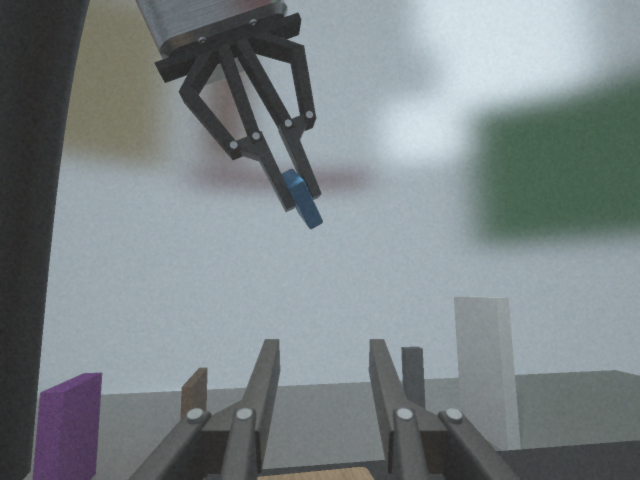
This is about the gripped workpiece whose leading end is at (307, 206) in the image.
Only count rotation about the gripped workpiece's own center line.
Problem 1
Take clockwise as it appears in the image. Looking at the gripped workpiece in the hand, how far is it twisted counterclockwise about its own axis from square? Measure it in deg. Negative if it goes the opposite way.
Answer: 6
